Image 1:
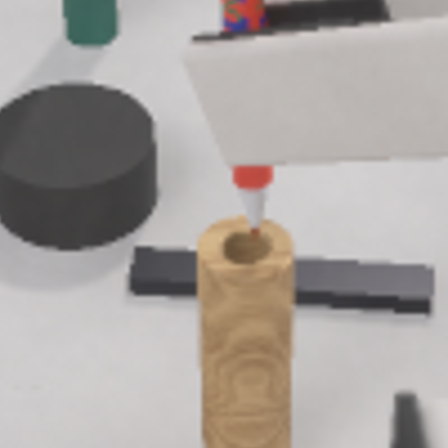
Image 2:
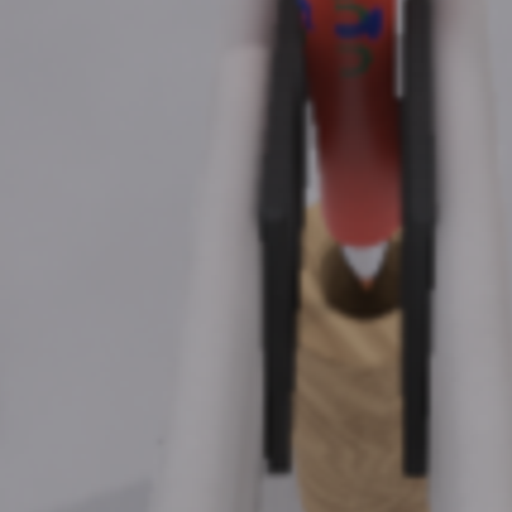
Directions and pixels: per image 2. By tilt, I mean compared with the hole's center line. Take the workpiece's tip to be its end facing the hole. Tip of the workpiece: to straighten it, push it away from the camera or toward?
Away
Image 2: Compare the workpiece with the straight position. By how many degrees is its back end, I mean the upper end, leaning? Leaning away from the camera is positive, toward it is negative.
+2°
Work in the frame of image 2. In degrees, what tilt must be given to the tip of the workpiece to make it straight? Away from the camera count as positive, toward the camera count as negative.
+2°
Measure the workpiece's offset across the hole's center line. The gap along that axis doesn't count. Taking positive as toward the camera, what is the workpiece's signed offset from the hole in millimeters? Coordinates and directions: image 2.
+2.3 mm
